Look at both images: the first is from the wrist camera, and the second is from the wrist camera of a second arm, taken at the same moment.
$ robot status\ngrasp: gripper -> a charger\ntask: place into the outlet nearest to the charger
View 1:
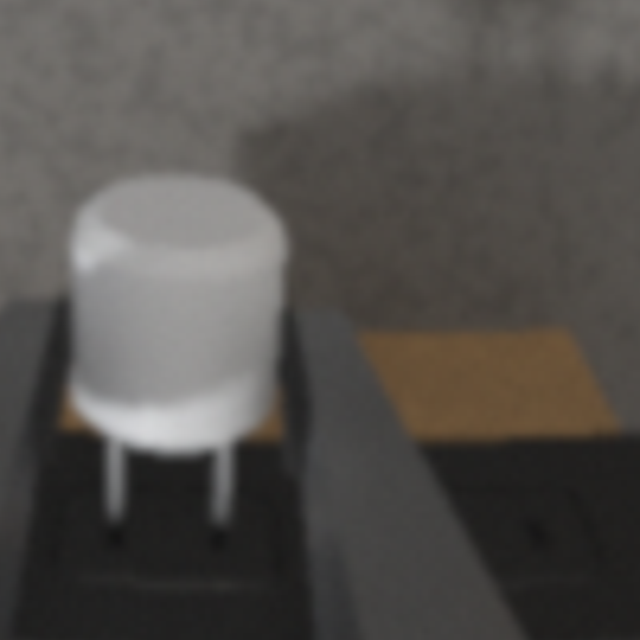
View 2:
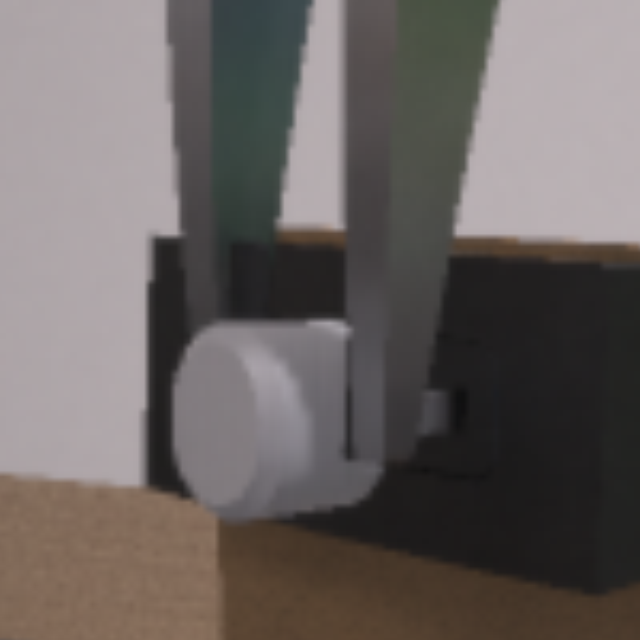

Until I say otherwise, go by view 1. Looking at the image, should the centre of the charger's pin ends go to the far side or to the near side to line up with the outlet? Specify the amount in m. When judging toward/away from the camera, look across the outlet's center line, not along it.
0.0000 m
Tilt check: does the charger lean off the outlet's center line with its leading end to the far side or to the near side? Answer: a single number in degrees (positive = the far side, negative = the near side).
0
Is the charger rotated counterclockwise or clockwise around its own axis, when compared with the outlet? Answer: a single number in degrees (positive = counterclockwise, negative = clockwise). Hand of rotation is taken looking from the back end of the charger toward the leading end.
0
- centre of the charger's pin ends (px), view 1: [168, 512]
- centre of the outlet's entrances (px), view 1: [167, 534]
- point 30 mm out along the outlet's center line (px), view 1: [174, 325]
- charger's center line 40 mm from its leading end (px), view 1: [179, 221]
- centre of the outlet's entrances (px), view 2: [430, 404]
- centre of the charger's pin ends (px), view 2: [416, 406]
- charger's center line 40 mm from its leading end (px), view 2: [221, 423]
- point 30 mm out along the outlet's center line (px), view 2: [293, 417]
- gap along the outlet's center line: 0.0034 m
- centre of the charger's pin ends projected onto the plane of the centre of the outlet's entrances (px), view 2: [430, 404]
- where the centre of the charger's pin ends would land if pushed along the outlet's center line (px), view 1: [167, 534]
